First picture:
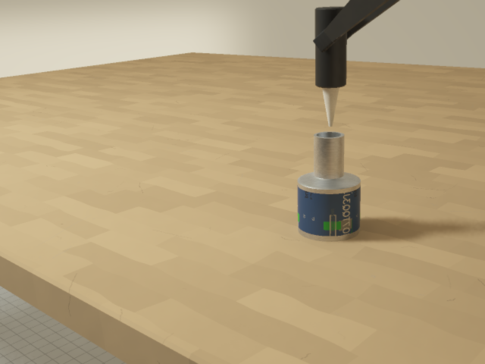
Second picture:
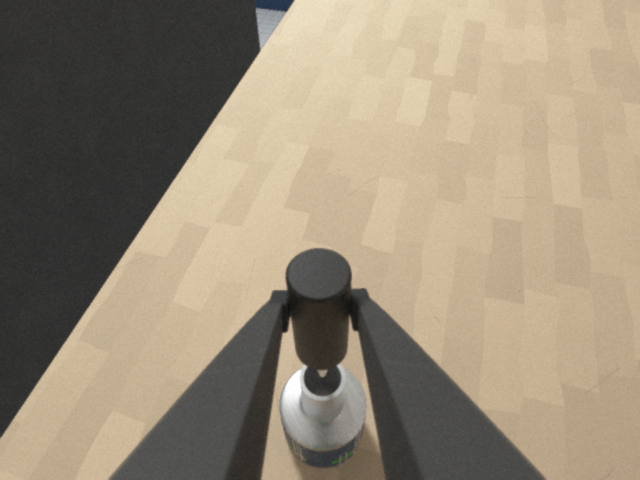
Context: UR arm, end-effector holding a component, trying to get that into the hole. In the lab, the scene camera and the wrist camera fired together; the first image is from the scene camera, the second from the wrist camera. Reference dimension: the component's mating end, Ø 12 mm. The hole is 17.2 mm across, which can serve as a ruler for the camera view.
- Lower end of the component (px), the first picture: (330, 126)
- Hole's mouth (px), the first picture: (328, 134)
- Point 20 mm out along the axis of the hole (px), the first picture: (329, 106)
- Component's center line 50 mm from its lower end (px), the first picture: (330, 52)
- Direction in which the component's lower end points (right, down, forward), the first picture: [0.04, 0.95, 0.31]
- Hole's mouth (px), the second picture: (322, 377)
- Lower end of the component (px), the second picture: (322, 374)
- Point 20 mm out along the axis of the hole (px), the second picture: (322, 358)
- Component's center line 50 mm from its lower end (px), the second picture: (320, 318)
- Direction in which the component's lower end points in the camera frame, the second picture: [0.02, 0.63, 0.78]
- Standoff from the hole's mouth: 6.1 mm
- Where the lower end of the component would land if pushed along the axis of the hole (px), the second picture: (322, 380)
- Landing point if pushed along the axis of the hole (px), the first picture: (330, 134)

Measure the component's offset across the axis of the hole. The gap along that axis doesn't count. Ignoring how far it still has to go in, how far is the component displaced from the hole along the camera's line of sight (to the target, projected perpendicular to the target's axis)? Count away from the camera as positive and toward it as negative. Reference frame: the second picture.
-1.1 mm

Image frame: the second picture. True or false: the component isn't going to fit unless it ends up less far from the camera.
False

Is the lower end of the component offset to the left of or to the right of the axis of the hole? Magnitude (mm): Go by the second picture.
Right, 0.1 mm

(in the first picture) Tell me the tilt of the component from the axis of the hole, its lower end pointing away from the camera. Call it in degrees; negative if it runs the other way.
0

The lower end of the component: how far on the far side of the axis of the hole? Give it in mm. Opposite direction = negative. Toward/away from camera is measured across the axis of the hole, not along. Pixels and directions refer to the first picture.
-0.3
